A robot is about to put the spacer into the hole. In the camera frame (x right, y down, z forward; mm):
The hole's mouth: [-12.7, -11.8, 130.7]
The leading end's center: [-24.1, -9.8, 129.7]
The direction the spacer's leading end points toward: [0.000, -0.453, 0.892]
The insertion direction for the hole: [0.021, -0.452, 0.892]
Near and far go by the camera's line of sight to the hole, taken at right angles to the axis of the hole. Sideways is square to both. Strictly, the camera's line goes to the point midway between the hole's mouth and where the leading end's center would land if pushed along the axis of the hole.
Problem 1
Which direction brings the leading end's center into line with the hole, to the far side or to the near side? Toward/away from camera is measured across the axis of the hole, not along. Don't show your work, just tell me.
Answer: near side

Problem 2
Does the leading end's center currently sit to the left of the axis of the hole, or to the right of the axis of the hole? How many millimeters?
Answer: left, 10.0 mm

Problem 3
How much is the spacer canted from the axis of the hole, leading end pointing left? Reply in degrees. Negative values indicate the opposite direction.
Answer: 1
